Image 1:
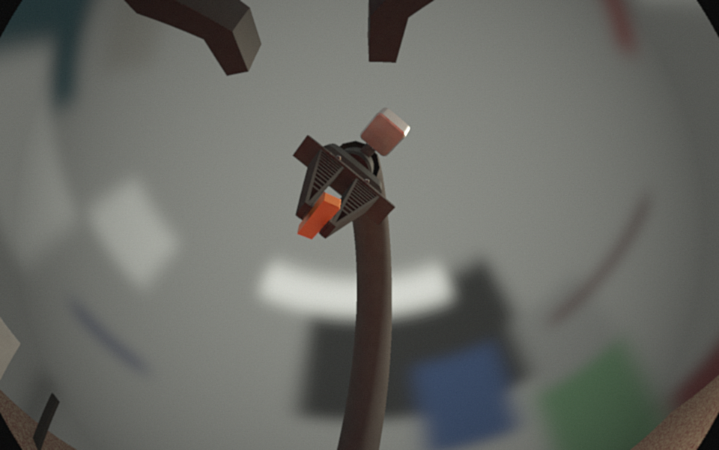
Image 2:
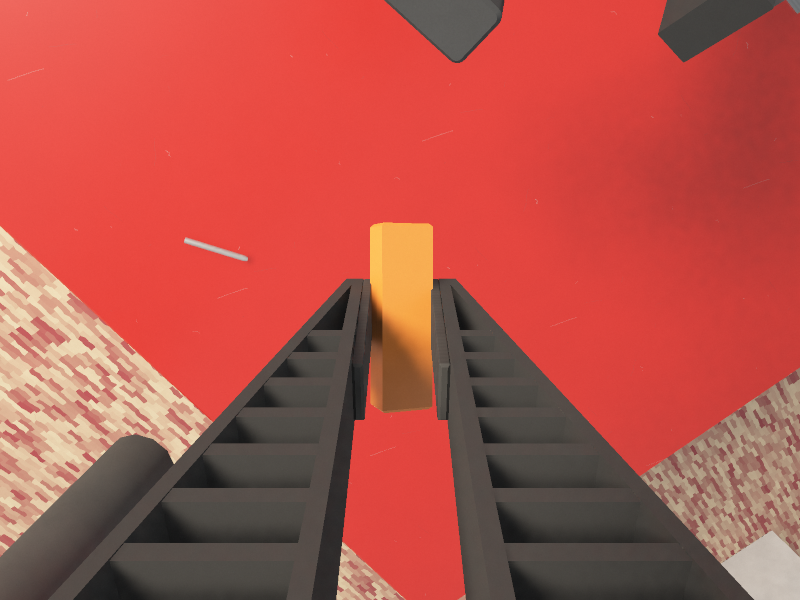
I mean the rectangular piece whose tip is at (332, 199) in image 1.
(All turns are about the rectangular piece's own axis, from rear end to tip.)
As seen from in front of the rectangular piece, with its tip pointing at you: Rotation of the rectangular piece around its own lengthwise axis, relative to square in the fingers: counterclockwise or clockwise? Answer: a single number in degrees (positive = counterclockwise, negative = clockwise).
21
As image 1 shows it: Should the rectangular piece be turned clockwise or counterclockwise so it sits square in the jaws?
Clockwise
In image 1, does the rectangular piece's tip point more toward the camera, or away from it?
Toward
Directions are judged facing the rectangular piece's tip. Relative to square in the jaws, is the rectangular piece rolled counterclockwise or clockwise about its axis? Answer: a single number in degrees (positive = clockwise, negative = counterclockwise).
-21
